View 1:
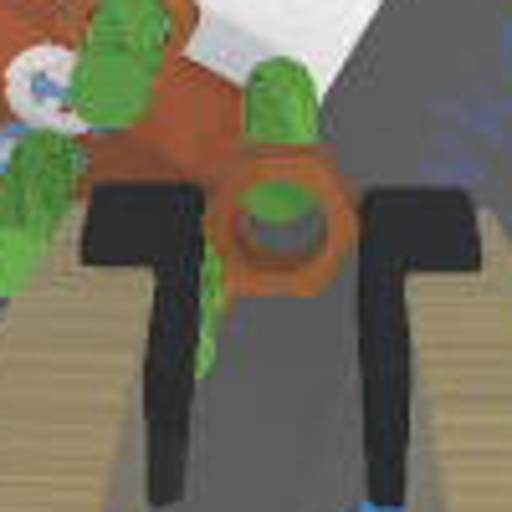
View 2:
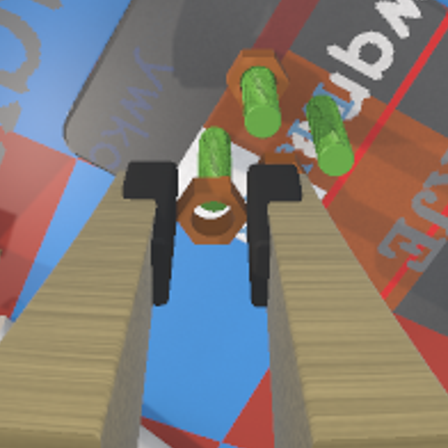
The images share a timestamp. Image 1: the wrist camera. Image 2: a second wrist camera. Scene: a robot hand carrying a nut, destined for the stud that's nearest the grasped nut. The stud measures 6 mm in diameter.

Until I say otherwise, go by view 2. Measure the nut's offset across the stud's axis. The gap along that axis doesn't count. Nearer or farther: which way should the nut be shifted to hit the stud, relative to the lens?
Farther
